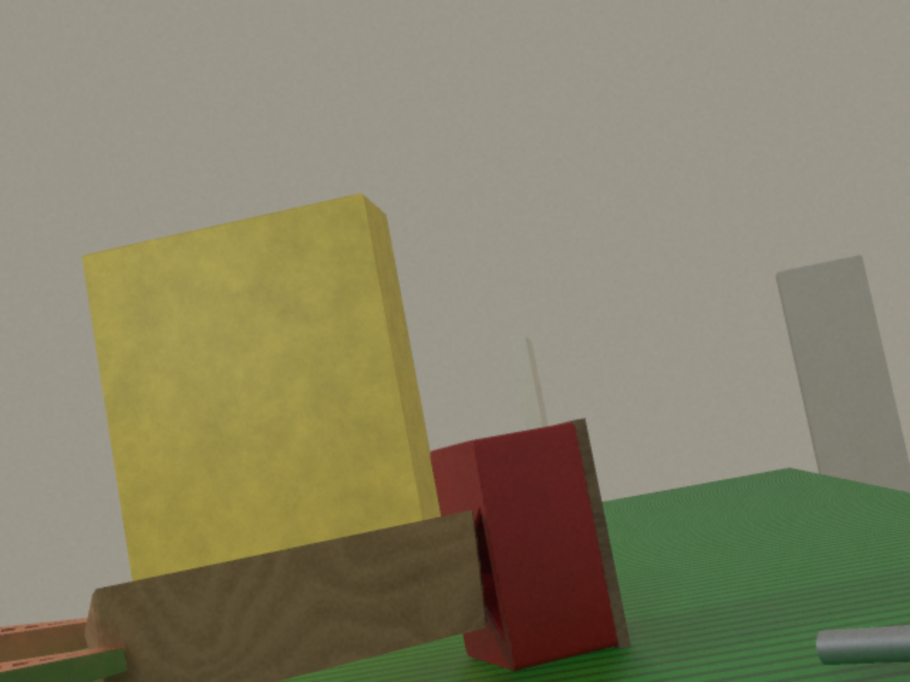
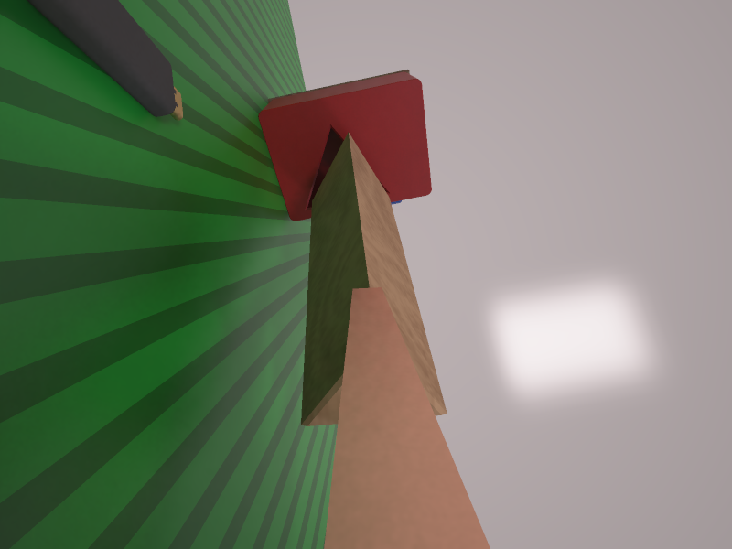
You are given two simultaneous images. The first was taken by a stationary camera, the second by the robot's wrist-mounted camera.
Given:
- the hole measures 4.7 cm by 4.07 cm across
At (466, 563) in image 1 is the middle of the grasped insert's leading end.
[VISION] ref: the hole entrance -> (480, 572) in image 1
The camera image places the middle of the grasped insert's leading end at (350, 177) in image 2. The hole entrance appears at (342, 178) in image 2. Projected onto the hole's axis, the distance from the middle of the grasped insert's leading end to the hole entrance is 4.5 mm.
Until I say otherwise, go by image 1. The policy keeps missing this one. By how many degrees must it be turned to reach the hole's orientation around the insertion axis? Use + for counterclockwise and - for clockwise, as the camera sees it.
9°
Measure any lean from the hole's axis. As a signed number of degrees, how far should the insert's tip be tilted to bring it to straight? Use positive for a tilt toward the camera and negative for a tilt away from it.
+8°
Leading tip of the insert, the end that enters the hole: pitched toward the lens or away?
Away
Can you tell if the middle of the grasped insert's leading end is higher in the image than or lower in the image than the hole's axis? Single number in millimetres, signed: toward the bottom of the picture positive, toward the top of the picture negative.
-4.7
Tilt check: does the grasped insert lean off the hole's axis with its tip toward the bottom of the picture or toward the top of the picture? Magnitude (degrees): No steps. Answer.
1 deg up
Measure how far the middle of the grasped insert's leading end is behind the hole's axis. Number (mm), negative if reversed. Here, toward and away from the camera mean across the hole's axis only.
0.4
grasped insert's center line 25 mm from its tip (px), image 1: (405, 577)
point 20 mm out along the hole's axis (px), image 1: (430, 583)
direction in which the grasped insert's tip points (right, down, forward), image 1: [0.89, -0.13, 0.43]
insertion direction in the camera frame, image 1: [0.94, -0.15, 0.30]
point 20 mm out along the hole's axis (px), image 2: (342, 190)
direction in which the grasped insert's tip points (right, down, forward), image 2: [-0.08, -0.64, 0.77]
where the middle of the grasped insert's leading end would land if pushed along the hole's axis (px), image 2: (349, 175)
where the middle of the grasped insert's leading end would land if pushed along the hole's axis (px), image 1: (478, 560)
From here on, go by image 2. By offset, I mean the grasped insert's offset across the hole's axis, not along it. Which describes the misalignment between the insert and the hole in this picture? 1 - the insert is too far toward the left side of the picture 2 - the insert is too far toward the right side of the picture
2
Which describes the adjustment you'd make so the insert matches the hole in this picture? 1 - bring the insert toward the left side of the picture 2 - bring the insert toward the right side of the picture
1
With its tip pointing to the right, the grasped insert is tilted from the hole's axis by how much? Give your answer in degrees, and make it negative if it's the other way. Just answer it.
-1
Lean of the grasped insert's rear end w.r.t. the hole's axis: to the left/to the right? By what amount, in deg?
1 deg right
